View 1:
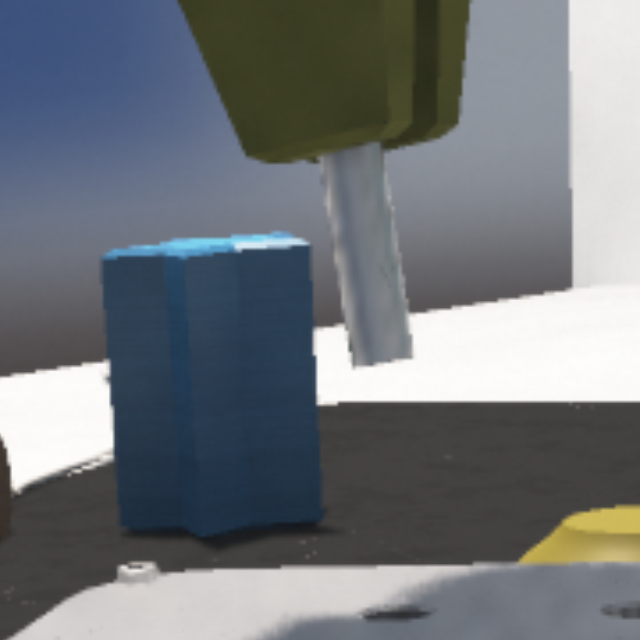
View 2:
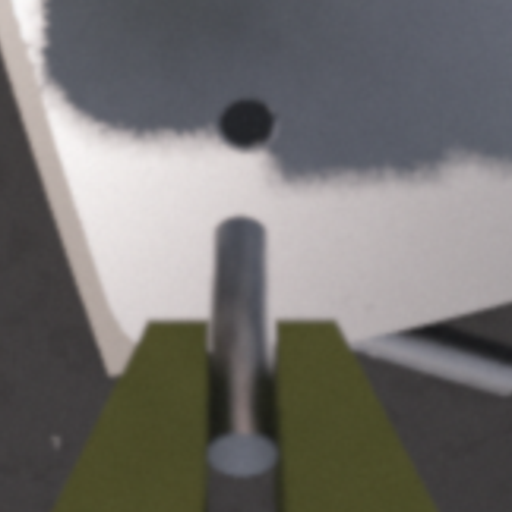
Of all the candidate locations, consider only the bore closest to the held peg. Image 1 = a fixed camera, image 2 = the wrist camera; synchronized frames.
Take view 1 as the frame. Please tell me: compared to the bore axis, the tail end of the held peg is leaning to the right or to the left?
Left

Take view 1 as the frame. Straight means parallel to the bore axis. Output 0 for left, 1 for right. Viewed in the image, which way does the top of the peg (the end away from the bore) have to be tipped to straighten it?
1

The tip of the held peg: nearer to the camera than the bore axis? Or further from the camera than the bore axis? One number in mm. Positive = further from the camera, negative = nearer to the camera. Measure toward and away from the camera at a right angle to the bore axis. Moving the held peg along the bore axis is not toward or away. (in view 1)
3.4

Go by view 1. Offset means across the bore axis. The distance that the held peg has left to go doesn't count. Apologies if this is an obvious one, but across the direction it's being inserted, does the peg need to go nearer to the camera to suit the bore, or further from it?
nearer

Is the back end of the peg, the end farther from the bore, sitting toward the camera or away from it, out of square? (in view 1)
Away from it

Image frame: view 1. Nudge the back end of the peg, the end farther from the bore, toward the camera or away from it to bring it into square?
Toward the camera

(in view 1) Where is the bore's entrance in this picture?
(396, 612)

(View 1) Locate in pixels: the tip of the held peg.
(383, 363)

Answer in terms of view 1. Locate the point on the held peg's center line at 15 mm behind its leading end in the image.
(361, 223)

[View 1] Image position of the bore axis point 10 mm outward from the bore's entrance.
(393, 522)

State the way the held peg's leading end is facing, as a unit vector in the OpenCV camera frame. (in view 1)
[0.18, 0.97, 0.17]

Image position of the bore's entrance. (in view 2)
(247, 126)

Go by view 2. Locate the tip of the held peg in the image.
(240, 236)

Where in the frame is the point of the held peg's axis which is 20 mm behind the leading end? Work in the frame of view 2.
(241, 353)

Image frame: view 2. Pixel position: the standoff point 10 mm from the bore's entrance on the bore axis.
(253, 159)

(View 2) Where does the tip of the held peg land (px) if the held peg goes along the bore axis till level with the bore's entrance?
(226, 137)

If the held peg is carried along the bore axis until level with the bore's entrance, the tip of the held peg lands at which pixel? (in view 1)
(392, 606)

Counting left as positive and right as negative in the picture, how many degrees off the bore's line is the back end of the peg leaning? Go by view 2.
5°

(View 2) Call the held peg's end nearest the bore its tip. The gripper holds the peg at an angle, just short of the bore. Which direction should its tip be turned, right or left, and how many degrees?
Left, 5 degrees
